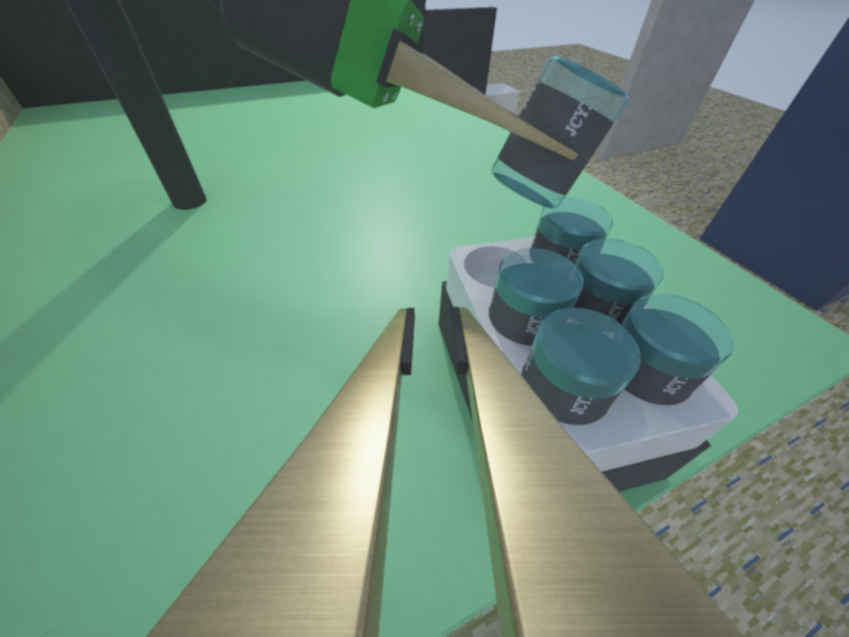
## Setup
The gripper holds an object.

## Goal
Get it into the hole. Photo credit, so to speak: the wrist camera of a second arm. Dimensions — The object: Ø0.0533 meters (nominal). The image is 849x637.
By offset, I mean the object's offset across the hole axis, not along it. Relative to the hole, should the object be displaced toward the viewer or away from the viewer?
Toward the viewer
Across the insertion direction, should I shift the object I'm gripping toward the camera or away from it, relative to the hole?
I should shift it toward the camera.
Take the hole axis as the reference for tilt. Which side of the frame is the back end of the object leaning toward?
Right
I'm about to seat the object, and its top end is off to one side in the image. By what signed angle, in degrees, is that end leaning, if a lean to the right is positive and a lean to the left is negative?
18°
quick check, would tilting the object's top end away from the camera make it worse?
yes
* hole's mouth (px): (496, 265)
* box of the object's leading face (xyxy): [492, 172, 554, 208]
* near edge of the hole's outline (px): (491, 287)
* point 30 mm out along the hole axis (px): (503, 235)
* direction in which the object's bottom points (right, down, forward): [-0.41, 0.75, 0.53]
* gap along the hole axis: 67 mm
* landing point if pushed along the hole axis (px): (505, 265)
